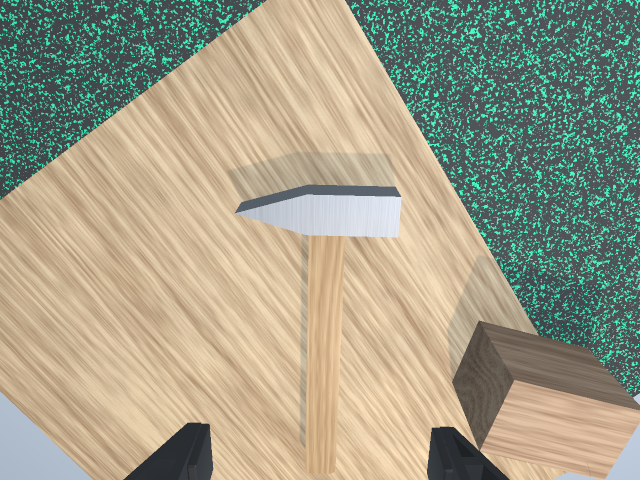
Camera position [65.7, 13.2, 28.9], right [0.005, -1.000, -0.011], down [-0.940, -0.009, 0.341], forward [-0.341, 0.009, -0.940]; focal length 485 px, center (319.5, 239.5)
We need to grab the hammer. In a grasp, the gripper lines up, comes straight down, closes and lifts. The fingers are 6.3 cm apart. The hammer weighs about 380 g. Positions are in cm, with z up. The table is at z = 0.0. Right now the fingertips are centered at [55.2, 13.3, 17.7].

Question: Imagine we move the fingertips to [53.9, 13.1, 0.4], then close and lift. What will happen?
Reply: It's held firmly, and lifts cleanly.

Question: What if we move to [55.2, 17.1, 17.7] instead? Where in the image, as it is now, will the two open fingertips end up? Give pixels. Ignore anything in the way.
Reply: [82, 444] and [298, 448]

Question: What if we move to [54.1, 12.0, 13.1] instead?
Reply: [273, 381] and [436, 383]
